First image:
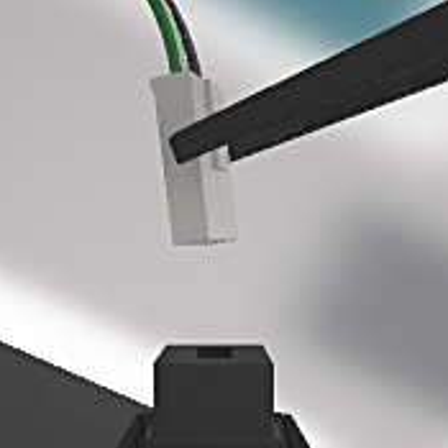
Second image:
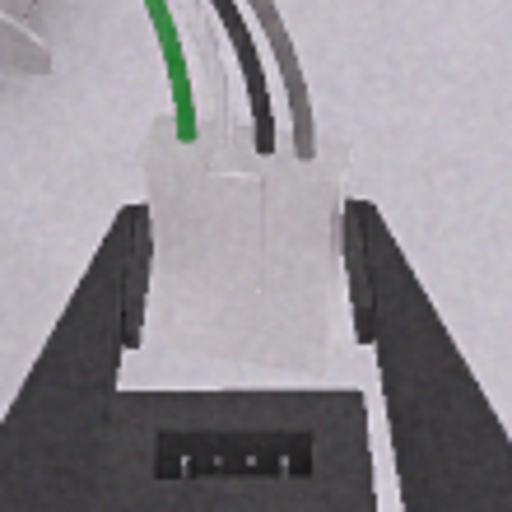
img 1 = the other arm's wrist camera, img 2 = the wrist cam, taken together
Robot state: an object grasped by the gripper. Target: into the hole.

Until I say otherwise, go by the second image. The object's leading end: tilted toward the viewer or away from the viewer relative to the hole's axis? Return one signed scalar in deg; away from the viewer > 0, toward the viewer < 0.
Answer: -6.7

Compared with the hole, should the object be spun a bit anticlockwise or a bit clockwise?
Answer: anticlockwise

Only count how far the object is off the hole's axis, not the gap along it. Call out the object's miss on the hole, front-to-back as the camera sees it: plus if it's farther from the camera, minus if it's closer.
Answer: +1 mm

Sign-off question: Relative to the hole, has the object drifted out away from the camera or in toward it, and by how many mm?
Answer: Out away from the camera, 1 mm

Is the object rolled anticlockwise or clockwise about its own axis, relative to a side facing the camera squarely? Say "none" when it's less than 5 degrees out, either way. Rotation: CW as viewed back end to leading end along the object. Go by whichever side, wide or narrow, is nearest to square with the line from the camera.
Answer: Clockwise

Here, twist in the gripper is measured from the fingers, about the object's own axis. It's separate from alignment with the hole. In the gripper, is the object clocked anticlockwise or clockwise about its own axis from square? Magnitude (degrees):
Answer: Clockwise, 15.9 degrees

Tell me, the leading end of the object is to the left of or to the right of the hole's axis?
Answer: Right
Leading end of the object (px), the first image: [207, 243]
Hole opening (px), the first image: [213, 352]
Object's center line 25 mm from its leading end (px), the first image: [190, 102]
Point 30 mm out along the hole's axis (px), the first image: [213, 187]
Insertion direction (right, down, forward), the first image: [0.01, 0.98, 0.18]
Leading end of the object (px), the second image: [248, 343]
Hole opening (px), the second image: [234, 454]
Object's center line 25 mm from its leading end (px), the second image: [245, 168]
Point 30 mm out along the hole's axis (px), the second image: [229, 293]
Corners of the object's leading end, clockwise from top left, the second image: [175, 308], [339, 339], [325, 379], [157, 347]
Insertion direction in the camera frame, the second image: [0.04, 0.71, 0.70]
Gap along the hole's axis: 2.0 cm
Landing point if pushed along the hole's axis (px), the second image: [250, 446]
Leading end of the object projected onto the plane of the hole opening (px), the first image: [207, 351]
